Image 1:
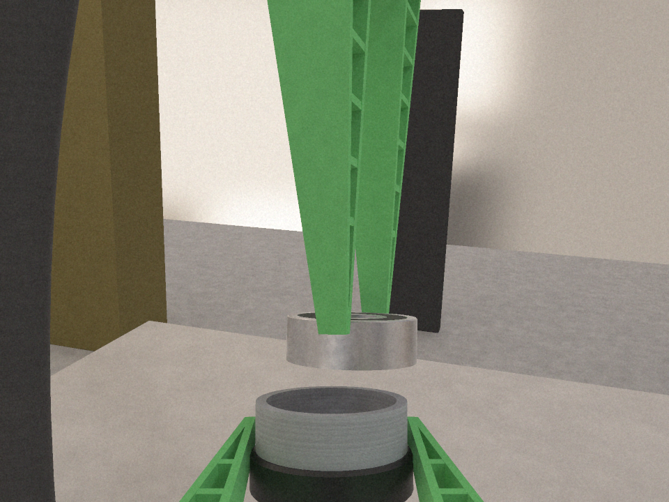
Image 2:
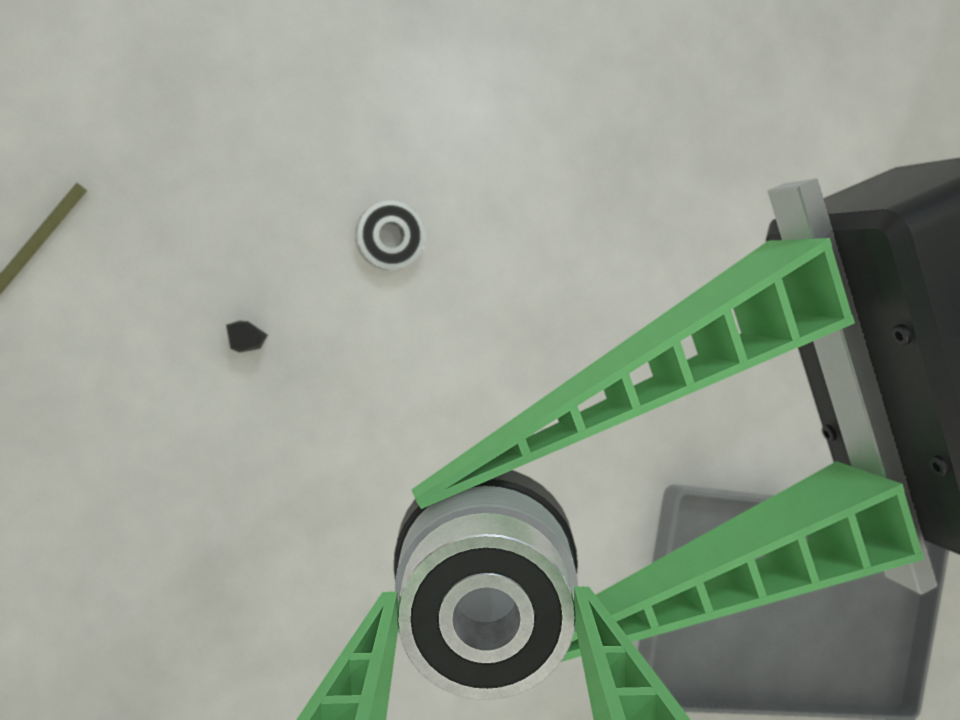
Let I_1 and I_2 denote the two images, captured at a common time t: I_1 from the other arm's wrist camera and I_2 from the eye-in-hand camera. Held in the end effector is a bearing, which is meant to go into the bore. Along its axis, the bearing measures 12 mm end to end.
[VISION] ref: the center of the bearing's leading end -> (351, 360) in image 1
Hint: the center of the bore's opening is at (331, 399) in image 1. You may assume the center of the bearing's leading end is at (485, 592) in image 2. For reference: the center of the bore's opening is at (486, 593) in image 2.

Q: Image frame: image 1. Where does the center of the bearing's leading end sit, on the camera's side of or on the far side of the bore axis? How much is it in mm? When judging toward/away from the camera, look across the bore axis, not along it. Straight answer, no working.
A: camera's side, 1.5 mm
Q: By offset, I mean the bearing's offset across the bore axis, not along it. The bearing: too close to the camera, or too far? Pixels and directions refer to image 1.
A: Too close
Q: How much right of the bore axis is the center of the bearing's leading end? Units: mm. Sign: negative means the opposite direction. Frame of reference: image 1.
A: 5.4
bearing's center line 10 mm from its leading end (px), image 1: (352, 322)
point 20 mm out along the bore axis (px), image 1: (331, 325)
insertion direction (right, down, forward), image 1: [0.00, 1.00, -0.04]
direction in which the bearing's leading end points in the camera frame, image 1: [-0.02, 1.00, -0.03]
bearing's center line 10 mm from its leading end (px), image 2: (486, 614)
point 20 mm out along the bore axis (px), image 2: (488, 639)
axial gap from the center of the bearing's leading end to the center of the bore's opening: 10.9 mm
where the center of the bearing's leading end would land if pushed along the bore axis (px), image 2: (484, 570)
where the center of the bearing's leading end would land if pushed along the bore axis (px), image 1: (351, 400)
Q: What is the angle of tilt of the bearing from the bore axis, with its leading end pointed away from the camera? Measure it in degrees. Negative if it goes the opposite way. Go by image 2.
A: 1
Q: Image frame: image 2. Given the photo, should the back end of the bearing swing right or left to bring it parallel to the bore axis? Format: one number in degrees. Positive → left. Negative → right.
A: 0
